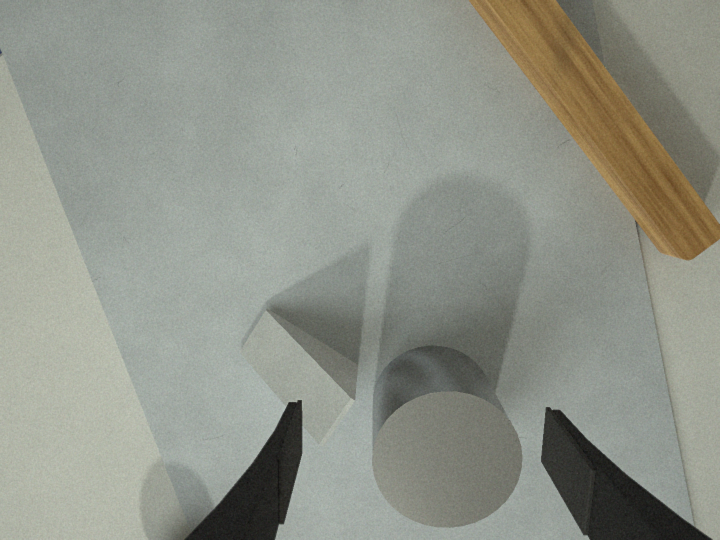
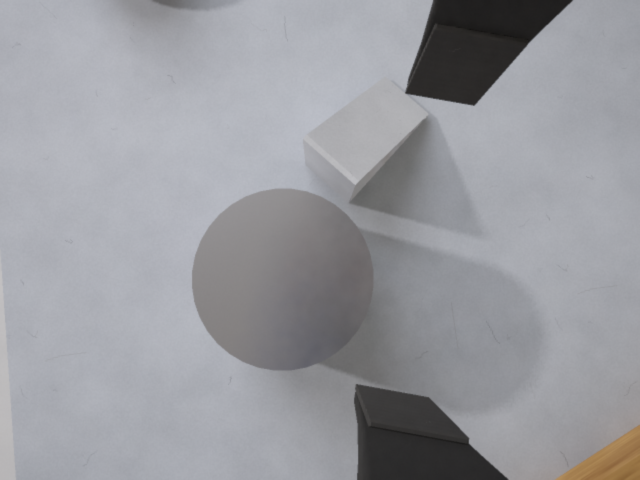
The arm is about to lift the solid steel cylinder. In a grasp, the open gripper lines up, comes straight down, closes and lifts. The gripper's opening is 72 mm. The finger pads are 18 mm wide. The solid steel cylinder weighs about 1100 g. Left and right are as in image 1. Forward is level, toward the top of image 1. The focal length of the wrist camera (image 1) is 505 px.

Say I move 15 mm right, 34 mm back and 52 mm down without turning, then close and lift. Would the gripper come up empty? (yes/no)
no

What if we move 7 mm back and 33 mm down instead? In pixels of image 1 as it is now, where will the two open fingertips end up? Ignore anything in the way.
(315, 400) and (511, 406)

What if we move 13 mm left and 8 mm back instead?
(262, 450) and (499, 457)

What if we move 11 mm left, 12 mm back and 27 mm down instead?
(281, 421) and (483, 427)
